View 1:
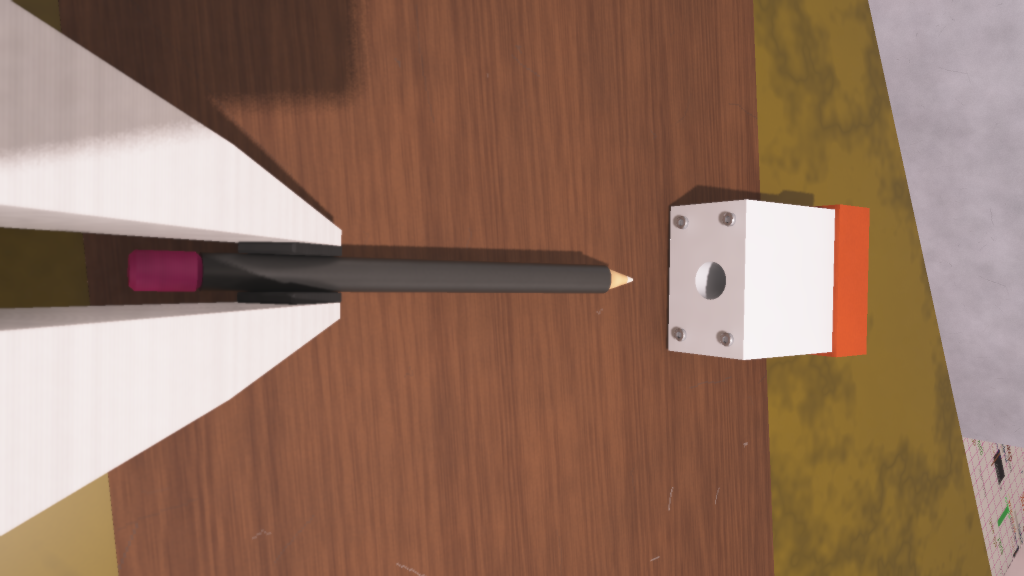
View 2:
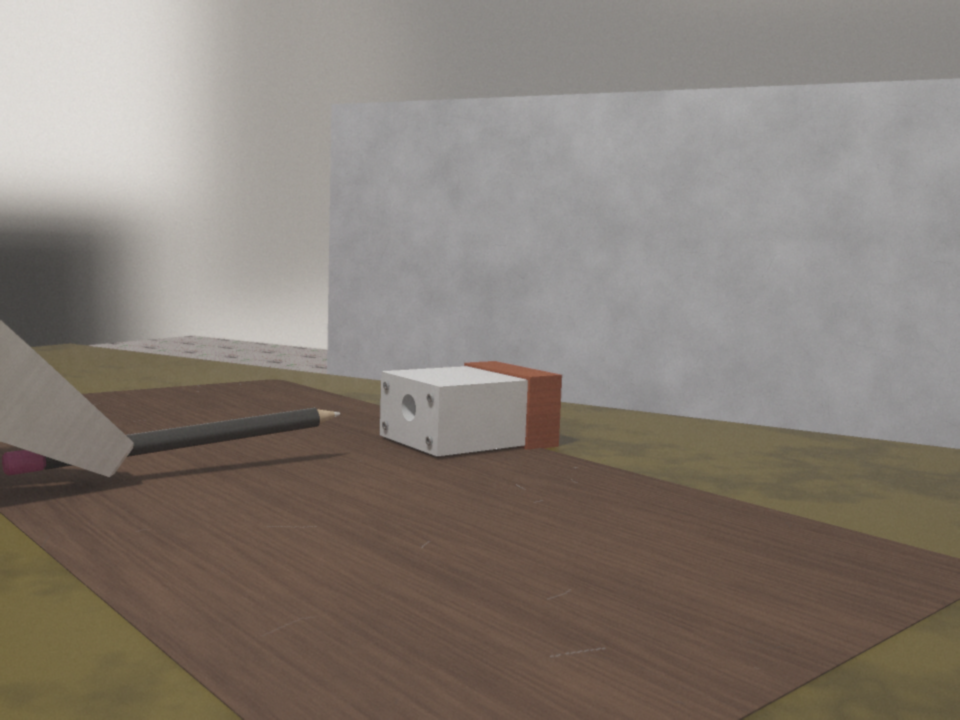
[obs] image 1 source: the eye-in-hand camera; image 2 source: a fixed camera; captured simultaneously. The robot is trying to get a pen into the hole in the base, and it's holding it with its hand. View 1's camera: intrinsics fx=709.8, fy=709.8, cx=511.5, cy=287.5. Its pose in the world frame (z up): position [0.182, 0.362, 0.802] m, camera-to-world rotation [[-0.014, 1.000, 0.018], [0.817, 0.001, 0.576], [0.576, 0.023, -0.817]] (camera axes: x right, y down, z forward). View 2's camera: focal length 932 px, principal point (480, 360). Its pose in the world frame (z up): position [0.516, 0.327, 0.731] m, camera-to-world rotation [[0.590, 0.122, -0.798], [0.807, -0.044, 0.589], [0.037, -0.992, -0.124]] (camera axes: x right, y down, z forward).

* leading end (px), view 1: (632, 279)
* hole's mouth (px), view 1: (710, 280)
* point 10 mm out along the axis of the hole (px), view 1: (688, 280)
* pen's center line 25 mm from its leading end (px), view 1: (558, 278)
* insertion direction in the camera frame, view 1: [0.82, 0.00, 0.58]
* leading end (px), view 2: (339, 413)
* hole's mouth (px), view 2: (408, 407)
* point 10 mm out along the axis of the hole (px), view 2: (388, 409)
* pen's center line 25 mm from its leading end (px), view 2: (282, 422)
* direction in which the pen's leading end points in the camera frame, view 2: [0.81, -0.10, 0.58]
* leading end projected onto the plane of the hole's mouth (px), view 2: (408, 407)
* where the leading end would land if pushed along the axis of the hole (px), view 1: (710, 280)

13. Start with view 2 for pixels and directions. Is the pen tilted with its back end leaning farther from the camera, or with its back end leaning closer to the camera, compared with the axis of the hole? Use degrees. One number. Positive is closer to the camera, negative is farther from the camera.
-1

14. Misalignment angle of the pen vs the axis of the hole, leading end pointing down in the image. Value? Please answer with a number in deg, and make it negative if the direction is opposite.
-3

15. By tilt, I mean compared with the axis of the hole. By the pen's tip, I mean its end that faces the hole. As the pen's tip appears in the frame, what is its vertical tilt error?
Tip tilted up

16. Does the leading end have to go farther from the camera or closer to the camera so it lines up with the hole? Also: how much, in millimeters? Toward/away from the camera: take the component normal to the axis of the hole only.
0.1 mm closer
